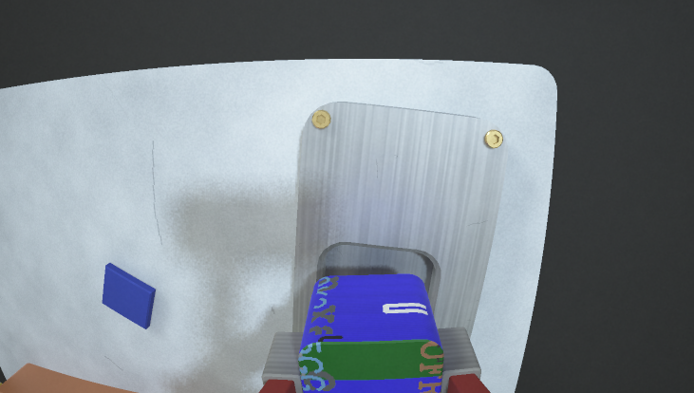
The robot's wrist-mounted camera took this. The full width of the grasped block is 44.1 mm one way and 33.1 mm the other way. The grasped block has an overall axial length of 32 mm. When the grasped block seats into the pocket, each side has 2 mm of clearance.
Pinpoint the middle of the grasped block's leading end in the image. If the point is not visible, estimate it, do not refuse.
(370, 335)
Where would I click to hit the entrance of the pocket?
(373, 314)
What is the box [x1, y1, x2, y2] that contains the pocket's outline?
[316, 243, 439, 372]
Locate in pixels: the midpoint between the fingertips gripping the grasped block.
(371, 355)
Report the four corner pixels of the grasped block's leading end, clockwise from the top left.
(312, 276), (424, 273), (419, 381), (324, 384)
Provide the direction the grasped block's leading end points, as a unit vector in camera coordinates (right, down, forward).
[-0.02, -0.22, 0.97]
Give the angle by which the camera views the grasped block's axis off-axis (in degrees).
37
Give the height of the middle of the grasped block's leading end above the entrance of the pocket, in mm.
12.7
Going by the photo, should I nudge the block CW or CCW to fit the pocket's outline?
Nudge it 7° CW.
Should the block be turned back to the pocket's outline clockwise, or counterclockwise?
clockwise
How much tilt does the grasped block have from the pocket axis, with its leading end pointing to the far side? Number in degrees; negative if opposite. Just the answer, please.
-2
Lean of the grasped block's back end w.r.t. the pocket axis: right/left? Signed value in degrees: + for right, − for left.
4
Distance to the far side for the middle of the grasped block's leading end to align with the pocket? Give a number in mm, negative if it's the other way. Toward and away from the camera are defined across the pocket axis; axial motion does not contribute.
0.1
